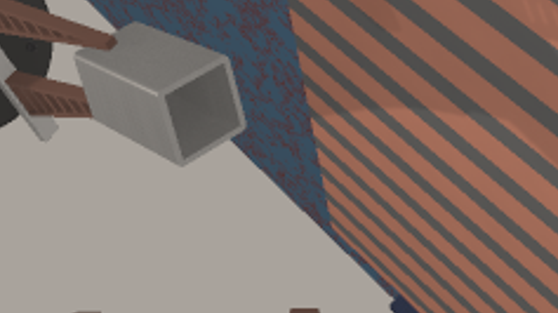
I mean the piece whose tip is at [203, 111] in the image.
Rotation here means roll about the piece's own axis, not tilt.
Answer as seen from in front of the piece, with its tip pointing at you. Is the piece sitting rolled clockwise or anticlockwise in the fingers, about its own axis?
Clockwise
